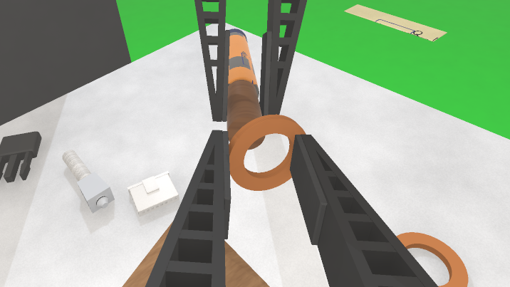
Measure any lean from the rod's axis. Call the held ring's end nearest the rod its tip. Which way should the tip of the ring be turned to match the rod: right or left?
Right

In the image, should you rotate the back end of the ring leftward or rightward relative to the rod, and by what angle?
Leftward, 17°

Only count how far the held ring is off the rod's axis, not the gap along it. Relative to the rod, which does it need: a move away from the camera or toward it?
toward

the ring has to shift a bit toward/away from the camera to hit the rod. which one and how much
toward, 5.1 mm

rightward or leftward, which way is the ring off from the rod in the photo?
rightward

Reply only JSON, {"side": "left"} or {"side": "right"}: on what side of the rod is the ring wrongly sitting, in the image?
{"side": "right"}

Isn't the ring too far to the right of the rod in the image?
Yes

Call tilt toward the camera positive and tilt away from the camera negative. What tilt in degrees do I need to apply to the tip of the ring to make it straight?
-5°

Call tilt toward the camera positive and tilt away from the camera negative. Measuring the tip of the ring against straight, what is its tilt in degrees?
+5°
